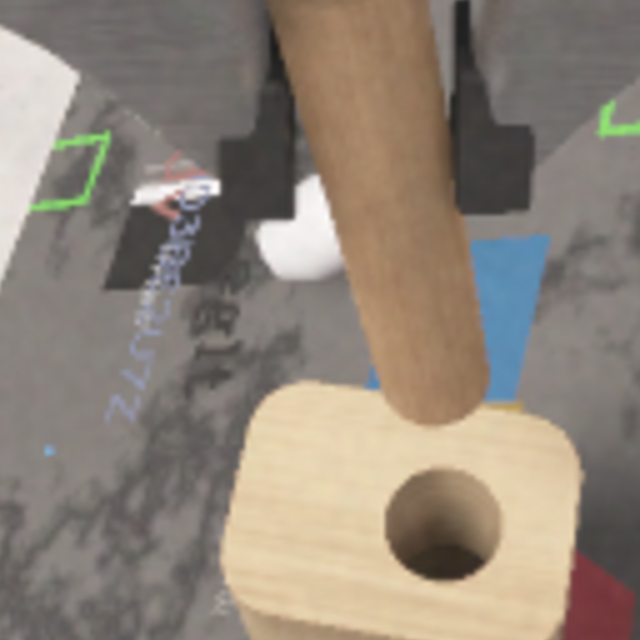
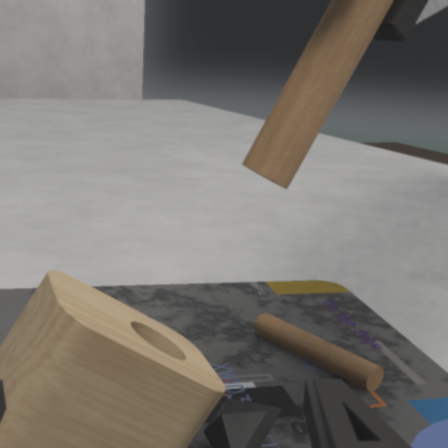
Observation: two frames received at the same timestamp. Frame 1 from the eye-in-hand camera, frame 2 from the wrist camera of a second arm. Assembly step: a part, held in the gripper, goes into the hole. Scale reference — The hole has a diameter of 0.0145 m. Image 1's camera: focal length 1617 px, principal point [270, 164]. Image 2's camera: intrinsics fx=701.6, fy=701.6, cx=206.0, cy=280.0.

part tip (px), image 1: [434, 375]
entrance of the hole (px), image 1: [443, 523]
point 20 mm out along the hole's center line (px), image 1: [440, 463]
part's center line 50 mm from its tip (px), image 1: [367, 82]
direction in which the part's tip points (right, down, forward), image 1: [0.18, 0.54, 0.82]
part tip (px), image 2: [264, 176]
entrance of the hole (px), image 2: [158, 340]
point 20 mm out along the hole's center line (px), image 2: [209, 264]
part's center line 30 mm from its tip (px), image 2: [336, 47]
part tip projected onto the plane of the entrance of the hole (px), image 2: [156, 338]
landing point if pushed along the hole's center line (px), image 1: [442, 517]
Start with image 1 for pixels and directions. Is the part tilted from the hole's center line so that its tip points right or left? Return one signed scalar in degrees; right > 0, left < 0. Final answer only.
4
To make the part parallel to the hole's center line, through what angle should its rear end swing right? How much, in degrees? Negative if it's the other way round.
4
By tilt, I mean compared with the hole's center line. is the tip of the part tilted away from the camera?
no
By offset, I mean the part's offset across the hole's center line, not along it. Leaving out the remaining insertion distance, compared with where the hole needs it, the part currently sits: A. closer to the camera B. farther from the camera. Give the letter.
B
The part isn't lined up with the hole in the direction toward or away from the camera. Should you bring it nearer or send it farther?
Nearer
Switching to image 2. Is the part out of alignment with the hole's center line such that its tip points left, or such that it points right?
right
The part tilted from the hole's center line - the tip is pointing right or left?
right
